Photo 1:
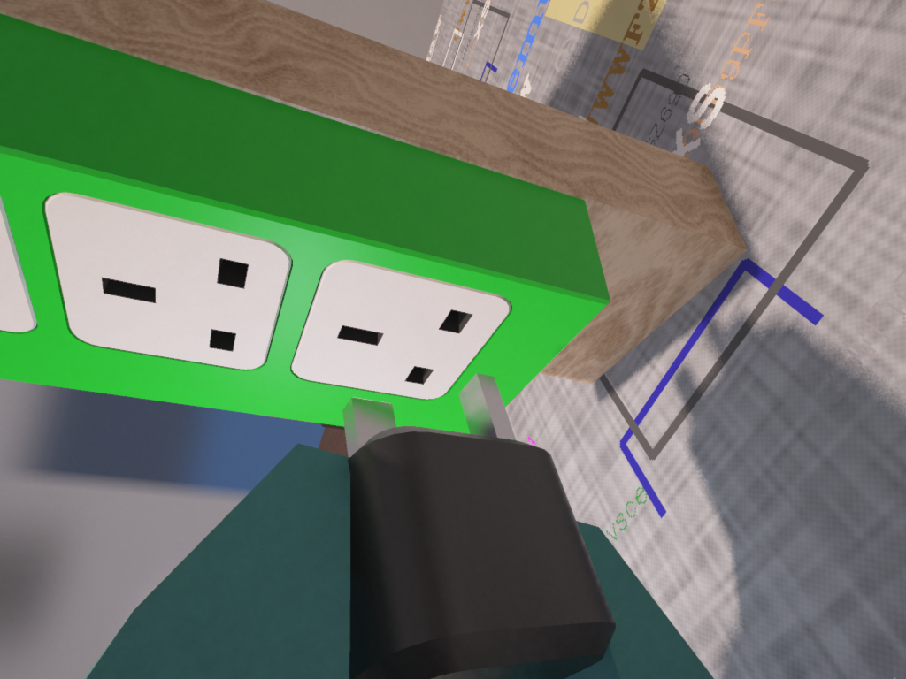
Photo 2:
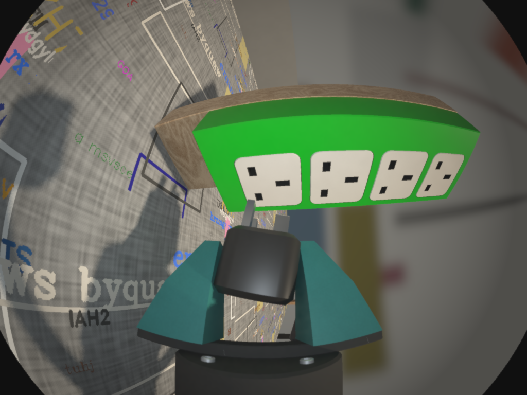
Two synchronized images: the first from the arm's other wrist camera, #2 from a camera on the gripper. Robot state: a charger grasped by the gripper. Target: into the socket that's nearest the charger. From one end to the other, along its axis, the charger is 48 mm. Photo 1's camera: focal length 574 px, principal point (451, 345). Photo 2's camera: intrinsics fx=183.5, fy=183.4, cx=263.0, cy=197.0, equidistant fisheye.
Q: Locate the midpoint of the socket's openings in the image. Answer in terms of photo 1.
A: (394, 342)
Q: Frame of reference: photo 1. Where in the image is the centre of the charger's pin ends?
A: (403, 410)
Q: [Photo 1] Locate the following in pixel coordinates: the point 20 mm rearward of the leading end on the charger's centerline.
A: (423, 508)
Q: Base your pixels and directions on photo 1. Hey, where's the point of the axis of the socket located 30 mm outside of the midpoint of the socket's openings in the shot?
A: (392, 475)
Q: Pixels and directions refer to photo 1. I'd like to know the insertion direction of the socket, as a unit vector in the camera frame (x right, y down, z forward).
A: [-0.04, -0.82, 0.57]
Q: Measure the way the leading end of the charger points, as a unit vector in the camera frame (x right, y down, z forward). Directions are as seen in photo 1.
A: [-0.22, -0.74, 0.63]
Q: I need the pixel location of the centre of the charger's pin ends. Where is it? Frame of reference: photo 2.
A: (269, 214)
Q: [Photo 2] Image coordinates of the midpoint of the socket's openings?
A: (270, 184)
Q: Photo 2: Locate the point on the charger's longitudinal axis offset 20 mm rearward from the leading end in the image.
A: (263, 247)
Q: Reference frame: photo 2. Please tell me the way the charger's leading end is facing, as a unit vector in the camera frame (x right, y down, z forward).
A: [0.18, -0.84, 0.52]
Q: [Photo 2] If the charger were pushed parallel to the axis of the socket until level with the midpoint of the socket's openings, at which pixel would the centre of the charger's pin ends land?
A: (271, 190)
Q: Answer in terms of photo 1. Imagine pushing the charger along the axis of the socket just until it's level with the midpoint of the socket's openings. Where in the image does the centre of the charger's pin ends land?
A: (403, 328)
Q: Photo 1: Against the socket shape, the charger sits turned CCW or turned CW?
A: CW
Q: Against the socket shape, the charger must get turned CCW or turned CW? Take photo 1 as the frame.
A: CCW
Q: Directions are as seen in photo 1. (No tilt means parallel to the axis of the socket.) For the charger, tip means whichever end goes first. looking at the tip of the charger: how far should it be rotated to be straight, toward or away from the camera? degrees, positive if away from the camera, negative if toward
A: -7°
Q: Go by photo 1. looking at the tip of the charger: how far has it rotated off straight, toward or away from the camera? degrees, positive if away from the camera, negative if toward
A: +7°
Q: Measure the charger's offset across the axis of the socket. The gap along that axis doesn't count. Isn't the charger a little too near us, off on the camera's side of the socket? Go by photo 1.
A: Yes
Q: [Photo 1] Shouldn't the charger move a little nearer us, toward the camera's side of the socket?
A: No
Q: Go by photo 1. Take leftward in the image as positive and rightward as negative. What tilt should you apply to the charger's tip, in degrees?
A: -10°
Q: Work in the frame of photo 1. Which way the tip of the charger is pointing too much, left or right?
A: It points too much to the left.
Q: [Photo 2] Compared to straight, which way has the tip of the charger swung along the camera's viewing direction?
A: Toward the camera
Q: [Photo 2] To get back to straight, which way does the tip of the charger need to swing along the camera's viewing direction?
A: Away from the camera
